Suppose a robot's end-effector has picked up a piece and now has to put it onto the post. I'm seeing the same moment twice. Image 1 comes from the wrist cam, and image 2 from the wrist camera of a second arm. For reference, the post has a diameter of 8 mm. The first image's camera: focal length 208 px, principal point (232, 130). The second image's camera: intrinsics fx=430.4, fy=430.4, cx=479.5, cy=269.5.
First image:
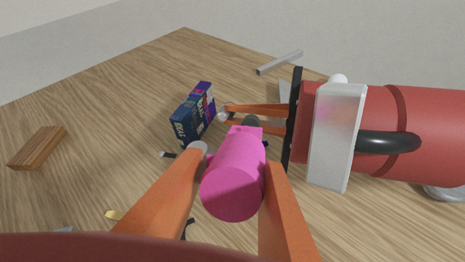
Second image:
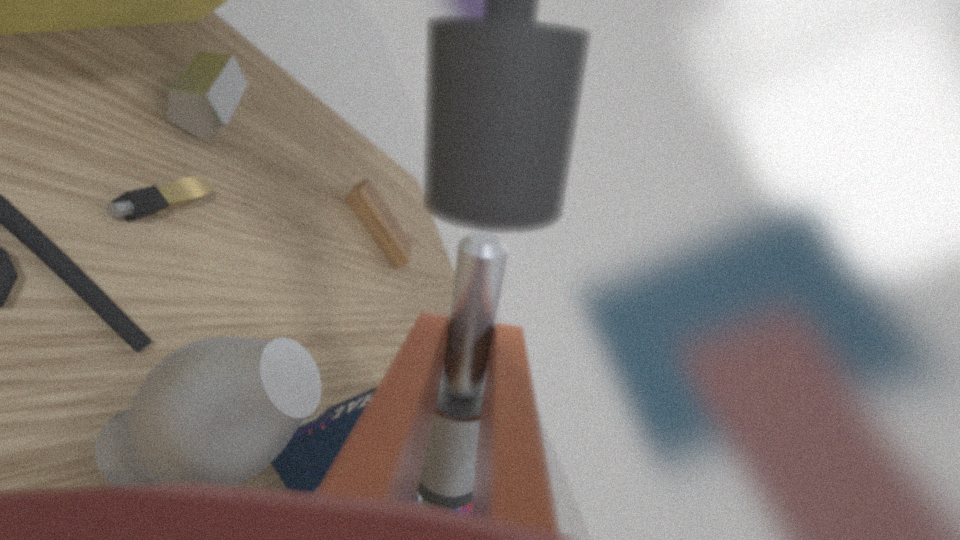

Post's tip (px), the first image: (221, 117)
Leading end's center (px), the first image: (251, 122)
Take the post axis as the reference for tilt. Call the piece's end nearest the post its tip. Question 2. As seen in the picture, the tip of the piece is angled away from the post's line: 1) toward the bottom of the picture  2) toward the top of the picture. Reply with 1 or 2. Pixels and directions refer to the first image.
2
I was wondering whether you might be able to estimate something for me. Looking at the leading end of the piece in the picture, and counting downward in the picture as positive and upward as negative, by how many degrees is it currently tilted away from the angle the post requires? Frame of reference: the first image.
-3°
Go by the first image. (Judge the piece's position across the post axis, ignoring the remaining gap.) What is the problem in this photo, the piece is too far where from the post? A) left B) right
B
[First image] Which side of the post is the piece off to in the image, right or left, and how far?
Right, 23.7 mm
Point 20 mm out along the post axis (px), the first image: (217, 121)
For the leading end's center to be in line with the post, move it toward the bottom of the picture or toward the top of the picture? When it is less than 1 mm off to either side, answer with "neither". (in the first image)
Up
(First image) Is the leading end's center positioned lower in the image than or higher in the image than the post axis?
Lower
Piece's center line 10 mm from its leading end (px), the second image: (502, 95)
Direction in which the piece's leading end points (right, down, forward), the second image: [-0.07, 0.90, 0.42]
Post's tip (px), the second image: (484, 238)
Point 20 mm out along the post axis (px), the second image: (505, 104)
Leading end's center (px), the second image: (492, 209)
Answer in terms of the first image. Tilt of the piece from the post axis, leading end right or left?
Right
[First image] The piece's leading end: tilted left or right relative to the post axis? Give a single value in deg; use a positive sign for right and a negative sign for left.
+4
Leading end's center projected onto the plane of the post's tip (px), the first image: (251, 119)
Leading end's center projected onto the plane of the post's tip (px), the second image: (474, 325)
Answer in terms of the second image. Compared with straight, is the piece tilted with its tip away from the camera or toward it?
It's tilted with its tip toward the camera.
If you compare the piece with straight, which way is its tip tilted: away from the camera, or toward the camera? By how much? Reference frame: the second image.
Toward the camera, 3 degrees
